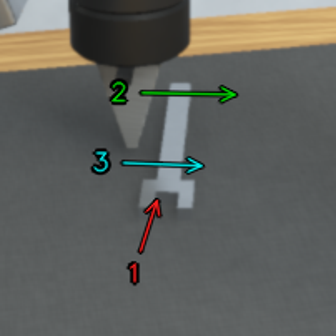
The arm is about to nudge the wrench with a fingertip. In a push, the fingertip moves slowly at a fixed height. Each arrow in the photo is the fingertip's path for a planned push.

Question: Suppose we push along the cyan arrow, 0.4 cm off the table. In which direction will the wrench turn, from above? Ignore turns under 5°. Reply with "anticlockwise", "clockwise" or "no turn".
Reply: anticlockwise
